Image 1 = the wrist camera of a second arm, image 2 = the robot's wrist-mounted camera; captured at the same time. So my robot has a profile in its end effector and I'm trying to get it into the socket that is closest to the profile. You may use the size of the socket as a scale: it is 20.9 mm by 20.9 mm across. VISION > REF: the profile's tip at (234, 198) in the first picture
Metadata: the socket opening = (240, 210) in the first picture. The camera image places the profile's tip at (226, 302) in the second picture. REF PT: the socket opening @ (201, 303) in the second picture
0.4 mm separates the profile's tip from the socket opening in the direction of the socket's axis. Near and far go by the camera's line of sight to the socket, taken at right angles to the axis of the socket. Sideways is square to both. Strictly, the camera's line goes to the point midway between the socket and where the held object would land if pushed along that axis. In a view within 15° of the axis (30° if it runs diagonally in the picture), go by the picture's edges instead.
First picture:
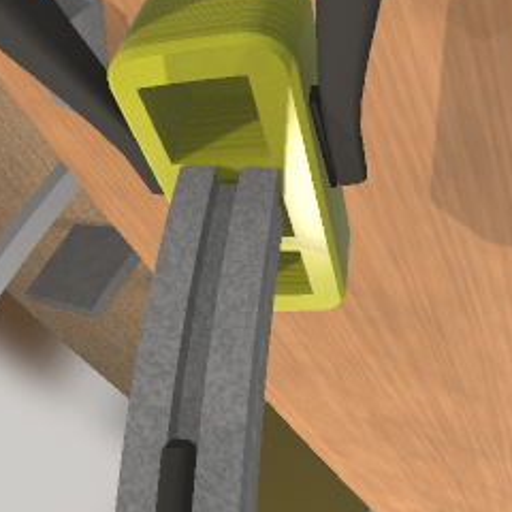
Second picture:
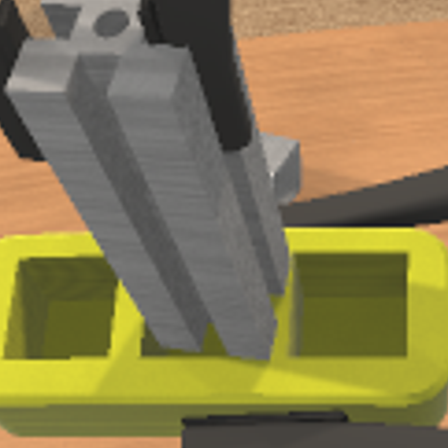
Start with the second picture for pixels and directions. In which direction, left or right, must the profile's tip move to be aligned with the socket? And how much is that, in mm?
left, 4.3 mm

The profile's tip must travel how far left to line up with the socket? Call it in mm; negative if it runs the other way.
4.3

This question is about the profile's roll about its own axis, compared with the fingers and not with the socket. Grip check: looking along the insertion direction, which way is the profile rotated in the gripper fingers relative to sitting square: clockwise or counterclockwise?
Clockwise

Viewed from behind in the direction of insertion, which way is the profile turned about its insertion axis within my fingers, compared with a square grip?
Clockwise

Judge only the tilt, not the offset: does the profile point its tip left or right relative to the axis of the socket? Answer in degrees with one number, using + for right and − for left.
1

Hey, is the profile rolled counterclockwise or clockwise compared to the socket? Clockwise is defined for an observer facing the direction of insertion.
clockwise

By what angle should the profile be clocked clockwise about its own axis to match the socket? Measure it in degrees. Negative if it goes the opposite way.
-8

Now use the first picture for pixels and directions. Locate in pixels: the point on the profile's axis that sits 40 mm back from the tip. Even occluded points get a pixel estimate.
(204, 375)

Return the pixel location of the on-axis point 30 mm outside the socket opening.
(217, 334)

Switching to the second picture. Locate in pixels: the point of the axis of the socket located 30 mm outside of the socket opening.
(166, 224)

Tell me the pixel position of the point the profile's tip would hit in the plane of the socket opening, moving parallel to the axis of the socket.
(227, 303)

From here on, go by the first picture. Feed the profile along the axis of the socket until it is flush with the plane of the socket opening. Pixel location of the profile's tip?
(234, 196)
